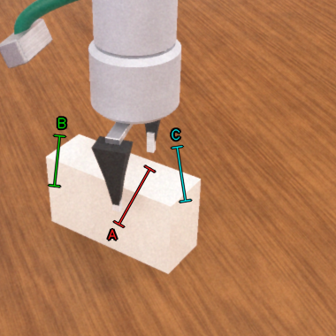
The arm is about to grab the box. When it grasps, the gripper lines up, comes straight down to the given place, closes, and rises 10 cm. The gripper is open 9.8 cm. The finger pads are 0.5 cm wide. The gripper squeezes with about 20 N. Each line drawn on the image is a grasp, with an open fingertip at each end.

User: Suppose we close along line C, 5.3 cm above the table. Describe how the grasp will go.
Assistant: A finger hits the box on the way in.
